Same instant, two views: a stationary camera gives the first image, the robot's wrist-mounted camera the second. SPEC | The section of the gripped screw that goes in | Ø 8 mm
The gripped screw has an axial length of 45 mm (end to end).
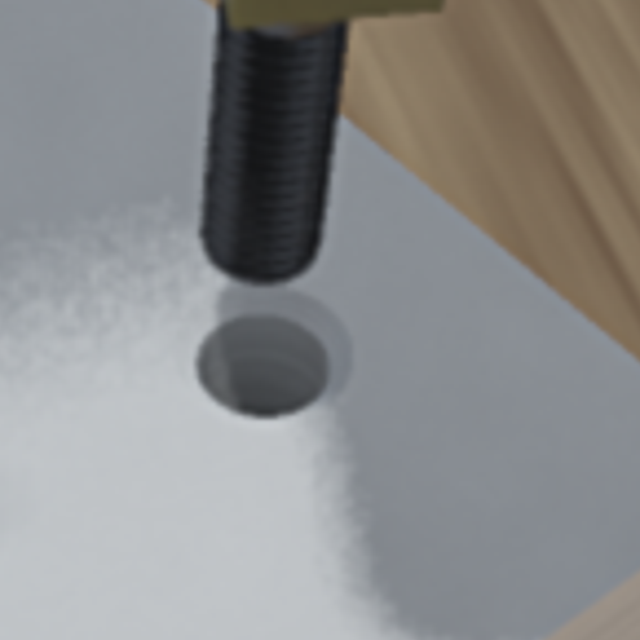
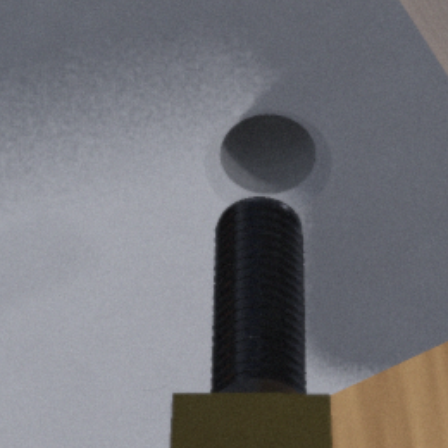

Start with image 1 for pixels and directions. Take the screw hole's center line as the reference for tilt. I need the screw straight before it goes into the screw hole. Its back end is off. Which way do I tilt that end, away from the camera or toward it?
Away from the camera.
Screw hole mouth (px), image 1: [263, 352]
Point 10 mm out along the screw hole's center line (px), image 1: [273, 251]
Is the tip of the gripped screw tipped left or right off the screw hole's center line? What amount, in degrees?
Left, 1°
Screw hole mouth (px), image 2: [267, 163]
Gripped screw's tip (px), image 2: [259, 229]
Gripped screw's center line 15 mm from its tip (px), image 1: [277, 82]
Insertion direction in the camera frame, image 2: [0.00, -0.69, 0.72]
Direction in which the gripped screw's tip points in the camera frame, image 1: [0.00, 0.62, 0.78]
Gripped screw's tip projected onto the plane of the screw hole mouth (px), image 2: [259, 160]
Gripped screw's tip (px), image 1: [260, 241]
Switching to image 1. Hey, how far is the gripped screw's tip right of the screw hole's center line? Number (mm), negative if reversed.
-0.9
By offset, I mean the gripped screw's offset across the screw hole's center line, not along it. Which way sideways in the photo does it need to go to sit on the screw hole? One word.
right
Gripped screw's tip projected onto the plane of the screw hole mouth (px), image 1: [251, 349]
